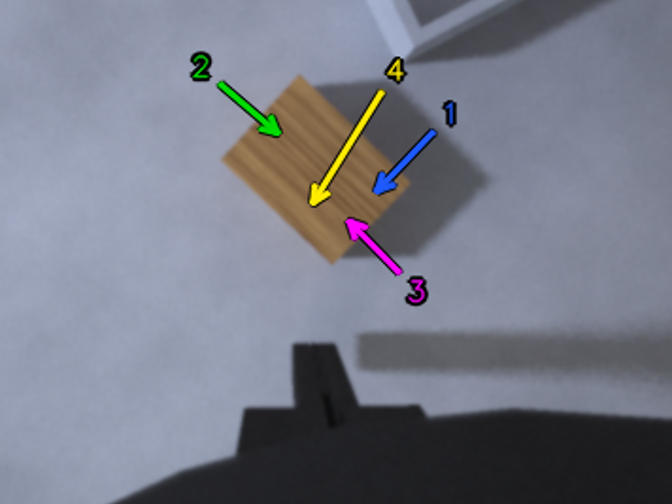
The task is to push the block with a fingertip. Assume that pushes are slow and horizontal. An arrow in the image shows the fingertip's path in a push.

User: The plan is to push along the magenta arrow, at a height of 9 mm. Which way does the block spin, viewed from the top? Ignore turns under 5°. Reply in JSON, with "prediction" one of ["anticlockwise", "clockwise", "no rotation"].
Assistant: {"prediction": "no rotation"}
